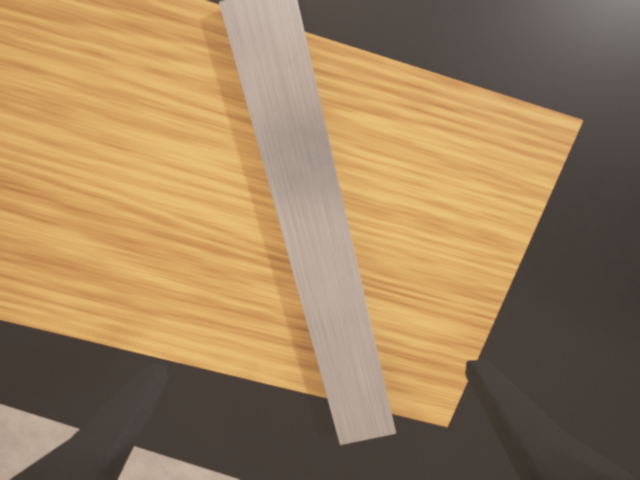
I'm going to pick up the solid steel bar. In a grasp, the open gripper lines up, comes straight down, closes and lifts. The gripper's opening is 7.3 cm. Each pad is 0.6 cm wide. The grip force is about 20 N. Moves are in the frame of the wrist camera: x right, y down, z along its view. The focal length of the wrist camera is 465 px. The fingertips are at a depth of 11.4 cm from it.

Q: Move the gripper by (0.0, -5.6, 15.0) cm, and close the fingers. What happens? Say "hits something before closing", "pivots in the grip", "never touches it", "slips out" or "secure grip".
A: pivots in the grip
